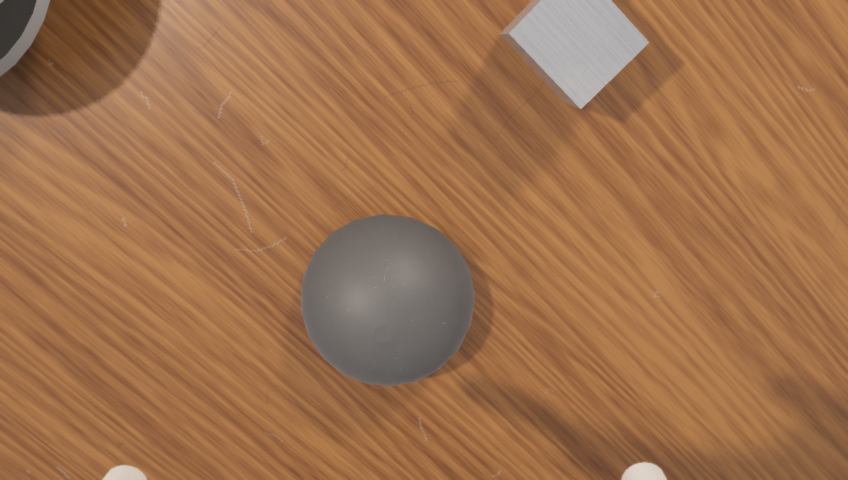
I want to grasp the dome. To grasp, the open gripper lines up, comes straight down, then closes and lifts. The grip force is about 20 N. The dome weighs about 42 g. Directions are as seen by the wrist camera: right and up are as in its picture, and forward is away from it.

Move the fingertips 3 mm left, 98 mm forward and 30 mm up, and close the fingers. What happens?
It's held firmly, and lifts cleanly.

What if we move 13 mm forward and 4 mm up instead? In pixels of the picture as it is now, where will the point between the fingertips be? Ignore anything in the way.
[388, 442]
